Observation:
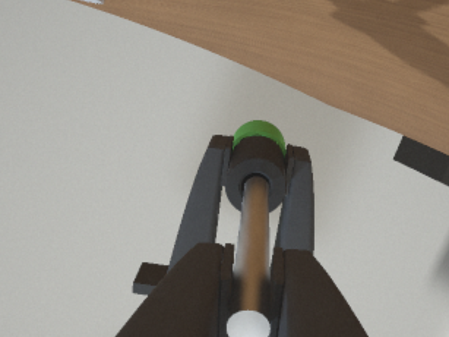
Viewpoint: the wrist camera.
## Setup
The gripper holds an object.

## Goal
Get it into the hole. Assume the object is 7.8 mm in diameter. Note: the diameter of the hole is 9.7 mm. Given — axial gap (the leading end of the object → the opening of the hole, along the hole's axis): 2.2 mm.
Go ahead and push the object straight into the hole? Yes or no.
Yes. It's lined up and straight, so push it straight in.

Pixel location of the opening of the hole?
(255, 187)

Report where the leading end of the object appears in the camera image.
(256, 188)

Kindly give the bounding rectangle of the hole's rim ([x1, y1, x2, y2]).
[240, 173, 270, 201]

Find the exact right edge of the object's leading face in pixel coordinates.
(268, 188)

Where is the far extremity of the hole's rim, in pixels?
(254, 201)

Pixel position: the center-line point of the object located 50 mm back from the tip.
(252, 259)

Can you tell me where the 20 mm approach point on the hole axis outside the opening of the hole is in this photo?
(254, 209)

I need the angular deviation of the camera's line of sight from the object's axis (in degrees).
19 deg

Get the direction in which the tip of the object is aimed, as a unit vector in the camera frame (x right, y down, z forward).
[0.06, -0.49, 0.87]

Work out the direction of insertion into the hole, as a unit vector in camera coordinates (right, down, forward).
[0.06, -0.49, 0.87]

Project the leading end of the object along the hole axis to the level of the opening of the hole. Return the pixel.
(256, 186)

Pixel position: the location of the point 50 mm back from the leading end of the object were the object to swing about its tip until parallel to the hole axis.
(252, 259)
